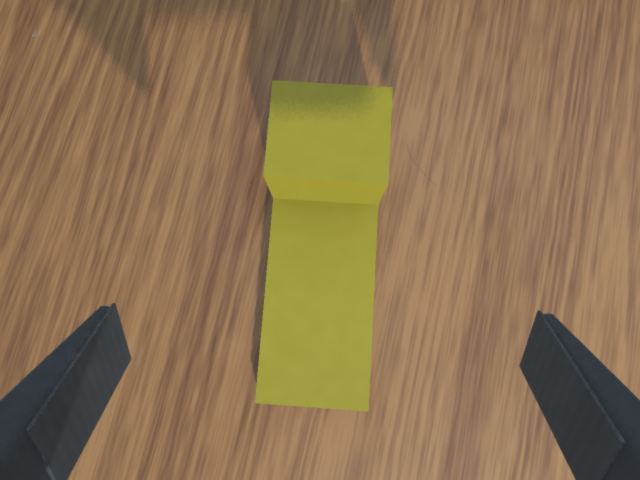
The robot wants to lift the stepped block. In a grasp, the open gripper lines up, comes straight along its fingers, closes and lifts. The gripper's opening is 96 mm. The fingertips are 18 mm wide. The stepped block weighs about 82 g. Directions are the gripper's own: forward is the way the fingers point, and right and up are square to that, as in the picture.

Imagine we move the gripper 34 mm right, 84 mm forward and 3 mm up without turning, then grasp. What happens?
A finger hits the stepped block on the way in.

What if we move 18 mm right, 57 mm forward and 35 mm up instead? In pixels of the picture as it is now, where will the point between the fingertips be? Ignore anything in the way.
(385, 124)
